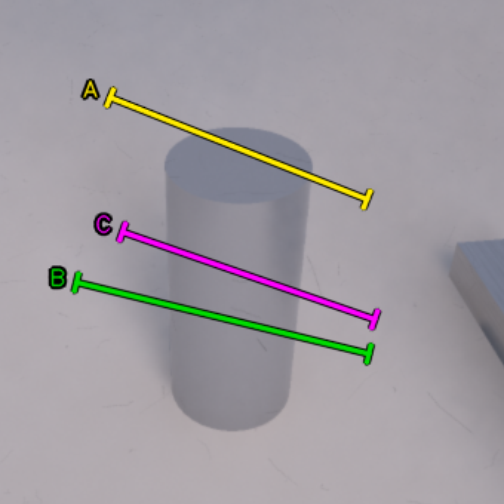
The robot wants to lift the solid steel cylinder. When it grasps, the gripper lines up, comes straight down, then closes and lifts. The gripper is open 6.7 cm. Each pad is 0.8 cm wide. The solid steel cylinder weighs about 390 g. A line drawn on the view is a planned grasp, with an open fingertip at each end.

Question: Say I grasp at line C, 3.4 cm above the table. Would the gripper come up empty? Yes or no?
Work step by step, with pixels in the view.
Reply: Open fingertips: [122, 231] and [374, 319]
Way in: clear.
The fingers overlap it by 3.3 cm from their tips.
Width at the pads: 3.0 cm
Once gripped, the pads press on it about 5° from head-on.
Weight: about 390 g
Center of mass: [234, 285], 0.4 cm horizontally from the middle of where it's gripped
The pads can hold that.
Answer: No
